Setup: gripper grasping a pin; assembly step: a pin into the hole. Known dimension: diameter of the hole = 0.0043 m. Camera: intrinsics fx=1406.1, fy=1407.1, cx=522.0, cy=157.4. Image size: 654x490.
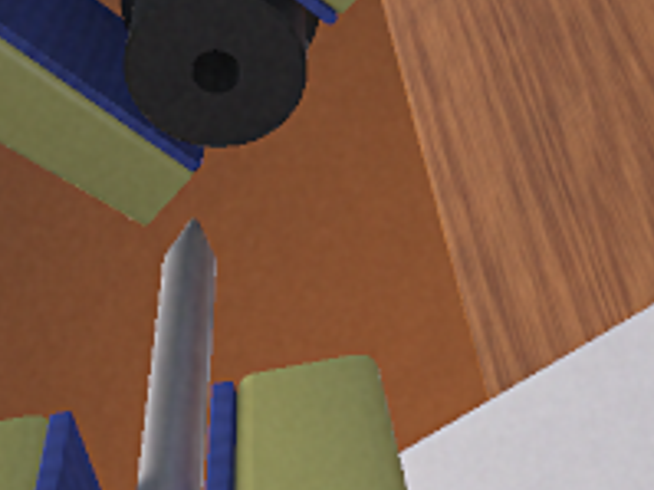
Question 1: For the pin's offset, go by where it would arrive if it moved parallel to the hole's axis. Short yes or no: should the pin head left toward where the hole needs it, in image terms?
No
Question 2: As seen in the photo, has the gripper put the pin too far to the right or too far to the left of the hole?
It has put it too far to the left.
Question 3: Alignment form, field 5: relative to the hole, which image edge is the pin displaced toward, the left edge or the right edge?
Left edge
